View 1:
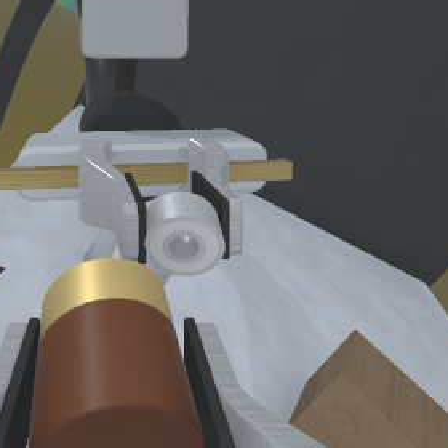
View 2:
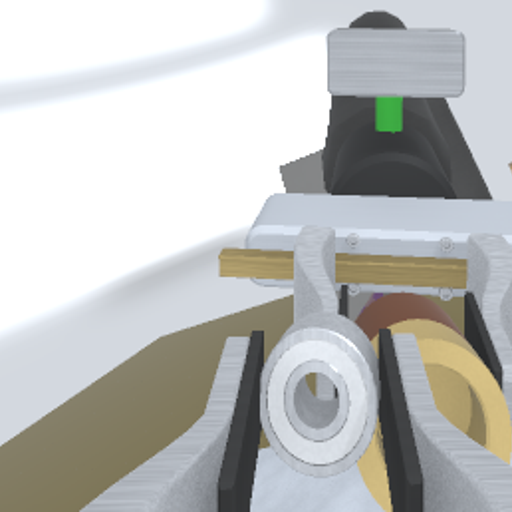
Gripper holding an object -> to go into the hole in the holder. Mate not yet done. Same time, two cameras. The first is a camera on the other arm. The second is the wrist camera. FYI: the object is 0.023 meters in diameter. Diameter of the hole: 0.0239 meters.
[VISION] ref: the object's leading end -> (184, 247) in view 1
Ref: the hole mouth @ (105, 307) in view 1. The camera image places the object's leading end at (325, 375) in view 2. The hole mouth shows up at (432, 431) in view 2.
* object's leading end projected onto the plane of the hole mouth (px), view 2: (325, 361)
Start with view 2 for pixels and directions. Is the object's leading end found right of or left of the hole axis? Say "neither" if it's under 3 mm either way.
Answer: left
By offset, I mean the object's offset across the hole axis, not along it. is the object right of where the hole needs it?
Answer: no
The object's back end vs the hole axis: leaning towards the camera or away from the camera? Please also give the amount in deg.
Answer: 5° towards
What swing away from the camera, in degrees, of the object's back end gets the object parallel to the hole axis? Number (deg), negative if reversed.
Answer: 5
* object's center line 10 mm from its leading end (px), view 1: (180, 220)
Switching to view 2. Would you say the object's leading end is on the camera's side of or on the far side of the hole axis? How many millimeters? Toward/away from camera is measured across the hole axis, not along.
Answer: 18.3 mm to the camera's side
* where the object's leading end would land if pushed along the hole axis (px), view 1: (190, 264)
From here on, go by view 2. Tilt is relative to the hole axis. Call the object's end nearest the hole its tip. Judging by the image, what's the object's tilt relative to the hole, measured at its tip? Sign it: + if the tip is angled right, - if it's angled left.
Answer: 9°
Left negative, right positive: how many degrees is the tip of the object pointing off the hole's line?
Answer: 9°
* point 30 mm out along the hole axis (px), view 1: (98, 226)
